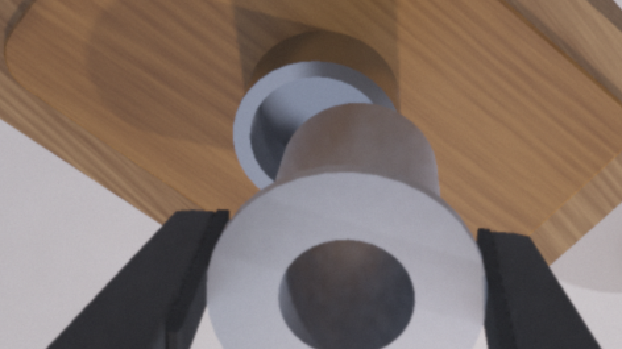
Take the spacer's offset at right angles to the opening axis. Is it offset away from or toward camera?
Toward
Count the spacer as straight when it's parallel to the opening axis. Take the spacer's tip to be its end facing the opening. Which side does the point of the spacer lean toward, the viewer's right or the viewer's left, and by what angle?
The viewer's right, 2°
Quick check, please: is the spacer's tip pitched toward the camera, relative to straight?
No
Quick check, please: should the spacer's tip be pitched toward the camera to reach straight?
Yes
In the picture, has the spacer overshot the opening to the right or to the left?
It has overshot to the right.
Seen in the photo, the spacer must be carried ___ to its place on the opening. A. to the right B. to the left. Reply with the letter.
B
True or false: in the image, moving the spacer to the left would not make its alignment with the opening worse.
True
